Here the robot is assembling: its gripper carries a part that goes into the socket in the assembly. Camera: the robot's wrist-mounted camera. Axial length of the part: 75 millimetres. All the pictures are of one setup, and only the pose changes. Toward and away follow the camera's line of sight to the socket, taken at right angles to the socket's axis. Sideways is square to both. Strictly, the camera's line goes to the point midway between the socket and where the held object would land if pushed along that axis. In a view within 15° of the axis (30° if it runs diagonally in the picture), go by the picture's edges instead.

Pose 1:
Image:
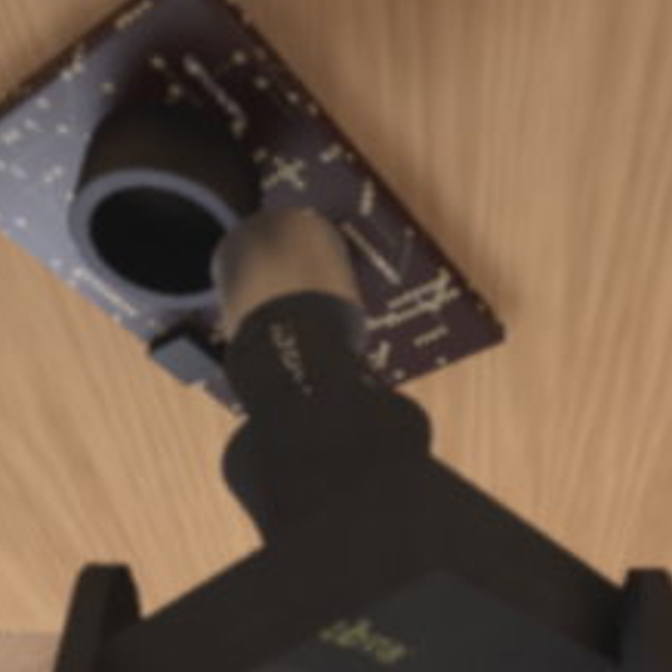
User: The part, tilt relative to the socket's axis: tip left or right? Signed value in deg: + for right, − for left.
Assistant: -15.8

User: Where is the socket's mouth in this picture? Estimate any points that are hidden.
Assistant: [161, 244]

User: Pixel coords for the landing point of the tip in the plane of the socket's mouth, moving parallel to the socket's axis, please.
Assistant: [281, 245]

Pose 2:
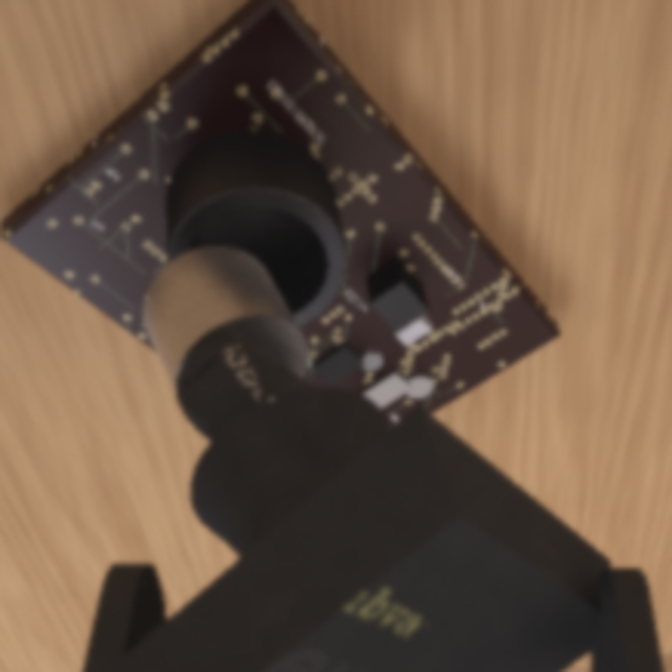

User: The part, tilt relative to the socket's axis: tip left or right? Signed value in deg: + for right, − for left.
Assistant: -16.2

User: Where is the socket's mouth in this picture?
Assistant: [258, 267]

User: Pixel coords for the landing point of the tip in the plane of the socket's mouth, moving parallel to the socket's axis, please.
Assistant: [205, 278]

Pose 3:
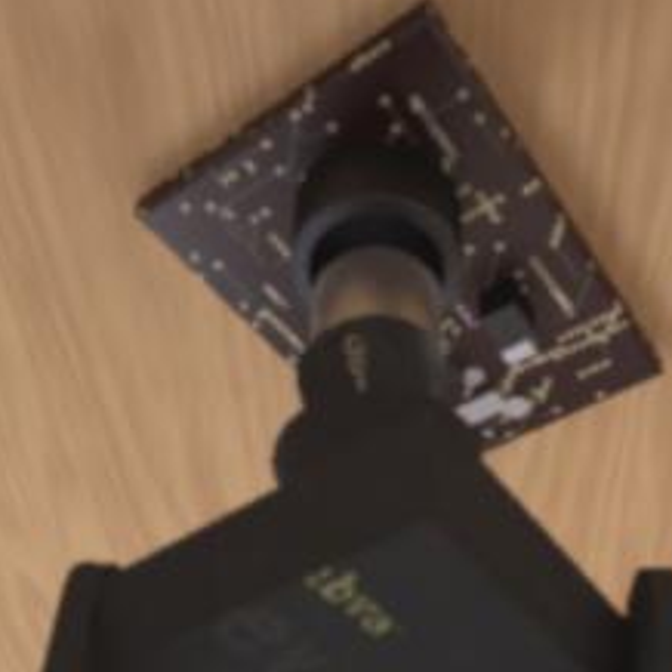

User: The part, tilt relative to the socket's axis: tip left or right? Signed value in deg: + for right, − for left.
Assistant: -1.4

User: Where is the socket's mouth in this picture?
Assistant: [376, 272]

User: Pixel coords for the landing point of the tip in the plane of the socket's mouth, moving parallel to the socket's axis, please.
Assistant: [377, 283]

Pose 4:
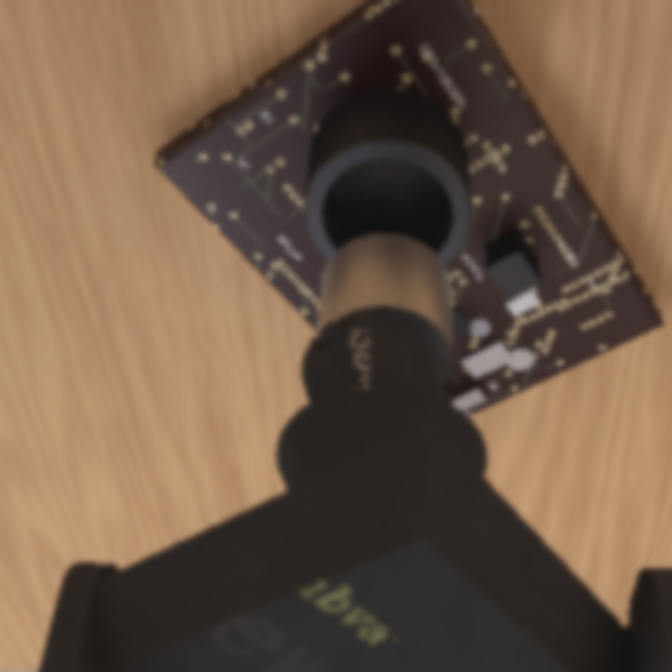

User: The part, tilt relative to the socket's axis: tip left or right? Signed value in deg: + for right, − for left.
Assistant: 0.0

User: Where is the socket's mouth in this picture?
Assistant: [387, 218]

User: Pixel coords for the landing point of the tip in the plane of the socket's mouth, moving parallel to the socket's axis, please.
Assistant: [387, 218]

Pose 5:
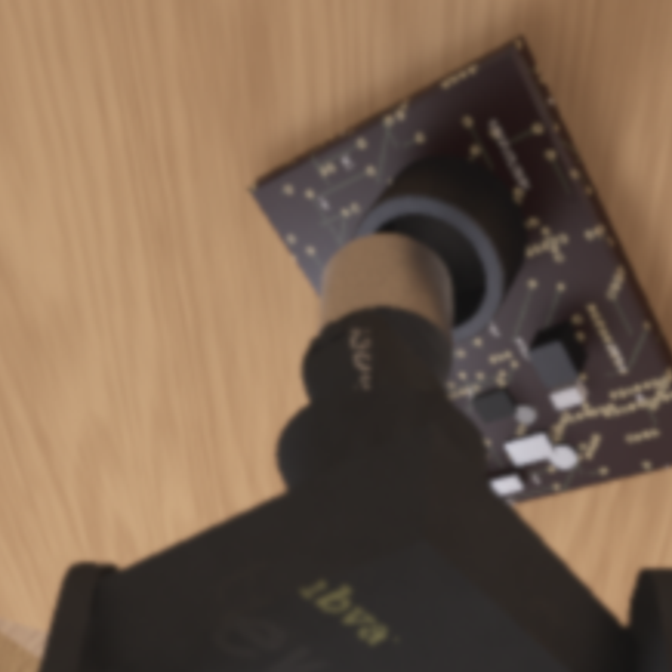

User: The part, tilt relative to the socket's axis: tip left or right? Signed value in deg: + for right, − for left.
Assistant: -20.9

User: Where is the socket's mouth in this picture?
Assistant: [425, 274]

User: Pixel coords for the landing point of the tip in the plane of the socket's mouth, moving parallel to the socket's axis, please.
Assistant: [419, 237]

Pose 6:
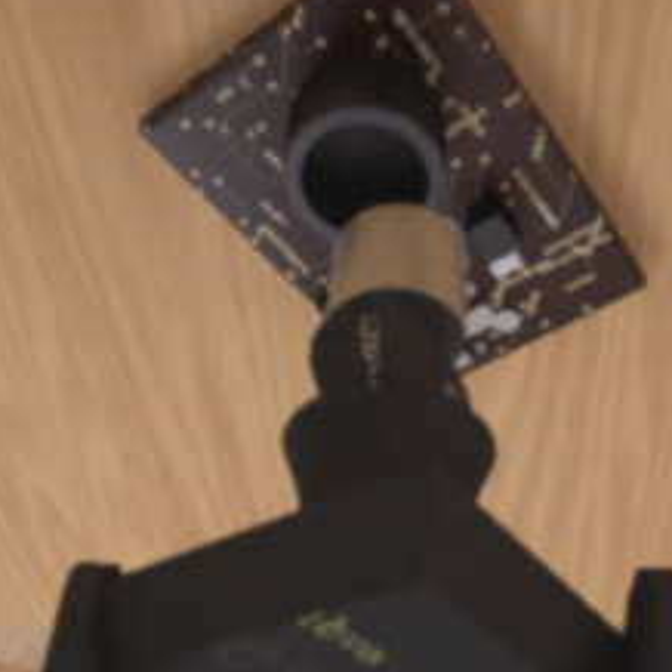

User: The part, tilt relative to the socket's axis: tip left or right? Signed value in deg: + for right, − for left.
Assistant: +1.2

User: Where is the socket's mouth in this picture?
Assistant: [364, 183]

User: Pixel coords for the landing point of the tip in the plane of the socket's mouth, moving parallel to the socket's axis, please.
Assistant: [404, 153]
